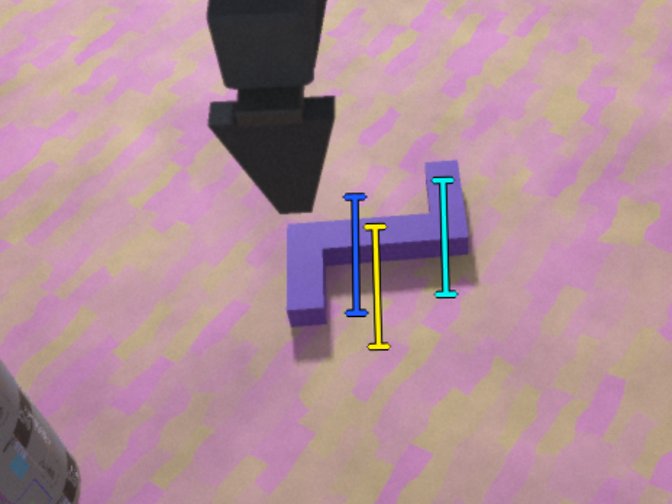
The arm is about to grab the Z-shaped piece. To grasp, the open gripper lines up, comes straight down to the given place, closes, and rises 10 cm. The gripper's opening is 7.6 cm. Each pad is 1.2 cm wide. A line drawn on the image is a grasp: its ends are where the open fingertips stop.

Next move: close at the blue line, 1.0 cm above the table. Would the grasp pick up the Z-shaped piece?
Yes
